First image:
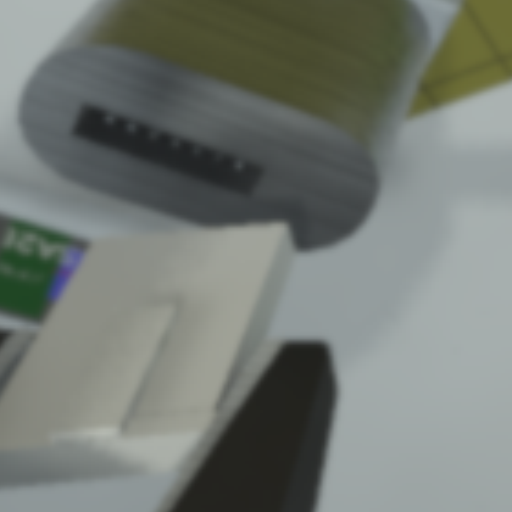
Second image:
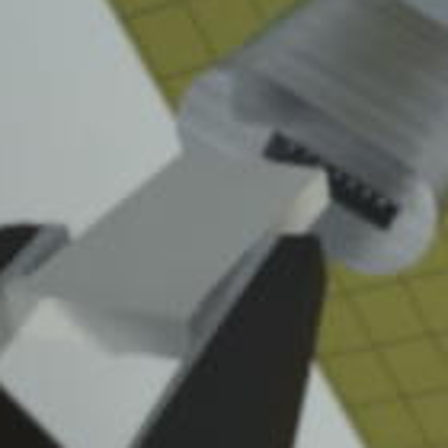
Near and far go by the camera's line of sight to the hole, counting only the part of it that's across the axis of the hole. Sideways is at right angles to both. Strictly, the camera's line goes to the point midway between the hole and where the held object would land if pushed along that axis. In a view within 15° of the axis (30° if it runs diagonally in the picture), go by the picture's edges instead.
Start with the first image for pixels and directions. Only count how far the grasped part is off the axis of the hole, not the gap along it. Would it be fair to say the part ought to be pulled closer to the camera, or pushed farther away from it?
pulled
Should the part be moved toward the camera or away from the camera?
toward the camera
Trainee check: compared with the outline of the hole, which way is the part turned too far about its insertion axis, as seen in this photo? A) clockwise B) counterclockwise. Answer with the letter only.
B
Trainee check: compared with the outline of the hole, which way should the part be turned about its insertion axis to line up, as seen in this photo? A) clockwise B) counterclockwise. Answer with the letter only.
A
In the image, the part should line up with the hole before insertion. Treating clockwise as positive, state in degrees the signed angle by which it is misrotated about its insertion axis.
-32°
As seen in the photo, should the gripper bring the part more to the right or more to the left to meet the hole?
It should bring it more to the left.
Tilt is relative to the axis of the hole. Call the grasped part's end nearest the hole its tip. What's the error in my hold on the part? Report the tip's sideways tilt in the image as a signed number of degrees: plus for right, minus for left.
-2°
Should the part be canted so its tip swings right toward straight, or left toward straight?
Right
